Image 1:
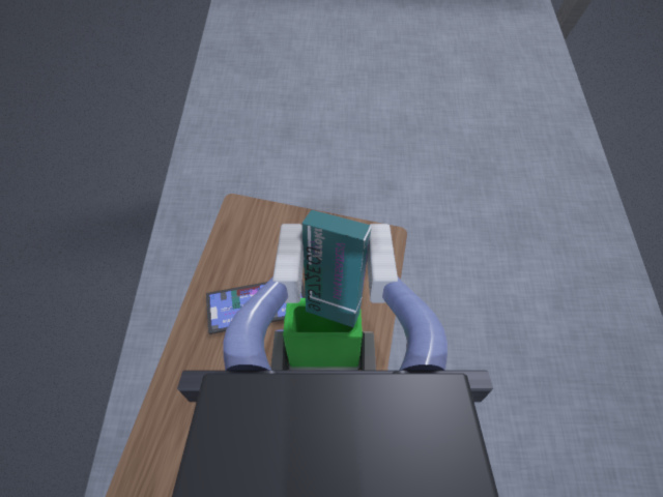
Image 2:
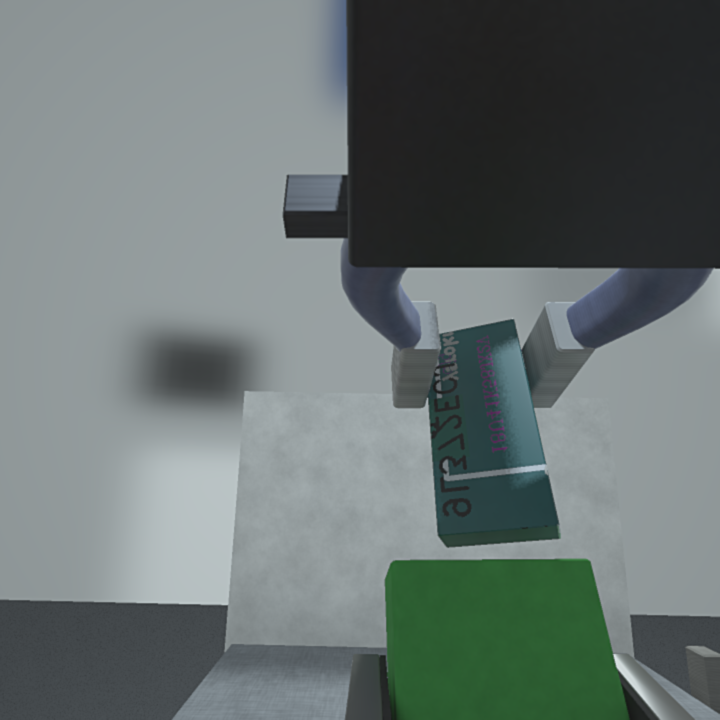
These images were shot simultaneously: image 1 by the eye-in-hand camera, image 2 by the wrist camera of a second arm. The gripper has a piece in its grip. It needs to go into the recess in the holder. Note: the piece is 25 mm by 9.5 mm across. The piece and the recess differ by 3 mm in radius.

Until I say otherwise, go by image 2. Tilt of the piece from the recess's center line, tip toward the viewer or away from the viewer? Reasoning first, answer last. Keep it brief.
Tip at (499, 537)
50 mm back along its center line: (472, 352)
If it were straight, that would be at (469, 344)
The difference has a component of 7.7 px away from the viewer
At about 1.99 px/mm, that's 7.7 / 1.99 = 3.9 mm
Its rear end leans asin(3.9 / 50) = 4° that way, so its tip points toward the viewer
=> toward

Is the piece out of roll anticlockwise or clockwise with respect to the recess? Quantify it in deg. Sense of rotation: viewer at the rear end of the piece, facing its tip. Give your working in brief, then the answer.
Across its tip, its midline runs from (441, 542) to (560, 532)
Matched to the recess, that would run from (441, 536) to (557, 539)
So it's rolled about 21° clockwise
=> 21° clockwise

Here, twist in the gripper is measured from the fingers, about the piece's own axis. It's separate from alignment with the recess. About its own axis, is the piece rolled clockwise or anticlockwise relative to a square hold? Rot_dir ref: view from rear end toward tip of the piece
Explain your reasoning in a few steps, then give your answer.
Across its tip, its midline runs from (441, 542) to (560, 532)
Square in the fingers, that would run from (441, 536) to (557, 539)
So it's rolled about 21° clockwise
=> clockwise

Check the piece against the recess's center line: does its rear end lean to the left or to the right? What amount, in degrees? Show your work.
Tip at (499, 537)
50 mm back along its center line: (472, 352)
If it were straight, that would be at (469, 344)
The difference has a component of 2.4 px to the right
At about 3.77 px/mm, that's 2.4 / 3.77 = 0.6 mm
Its rear end leans asin(0.6 / 50) = 1° that way, so its tip points to the left
=> 1° right
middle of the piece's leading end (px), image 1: (332, 311)
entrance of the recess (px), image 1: (323, 316)
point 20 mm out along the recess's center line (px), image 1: (321, 293)
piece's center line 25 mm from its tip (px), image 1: (334, 277)
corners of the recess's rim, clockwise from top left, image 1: (293, 303), (353, 303), (354, 330), (291, 330)
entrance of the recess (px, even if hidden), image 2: (479, 569)
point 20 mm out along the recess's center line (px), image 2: (467, 476)
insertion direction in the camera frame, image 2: [0.01, 0.84, -0.54]
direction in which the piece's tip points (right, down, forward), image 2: [-0.02, 0.80, -0.60]
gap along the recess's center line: 6.2 mm
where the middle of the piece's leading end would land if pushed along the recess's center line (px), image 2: (504, 568)
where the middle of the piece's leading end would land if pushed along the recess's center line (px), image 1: (332, 318)

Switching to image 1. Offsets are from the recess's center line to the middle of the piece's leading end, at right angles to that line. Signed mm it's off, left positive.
-4.9 mm
